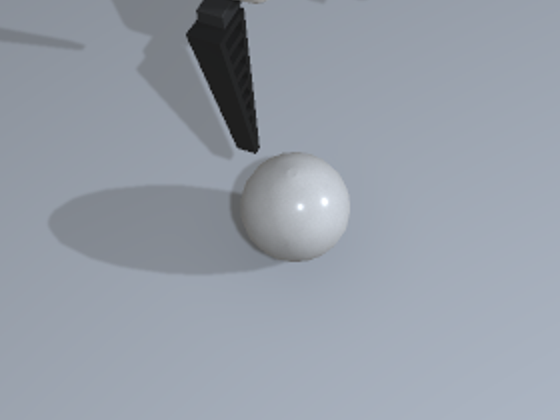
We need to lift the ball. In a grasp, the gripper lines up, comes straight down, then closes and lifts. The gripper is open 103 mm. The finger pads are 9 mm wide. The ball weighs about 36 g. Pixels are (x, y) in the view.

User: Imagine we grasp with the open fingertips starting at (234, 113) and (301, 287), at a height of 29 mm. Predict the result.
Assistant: It's held firmly, and lifts cleanly.
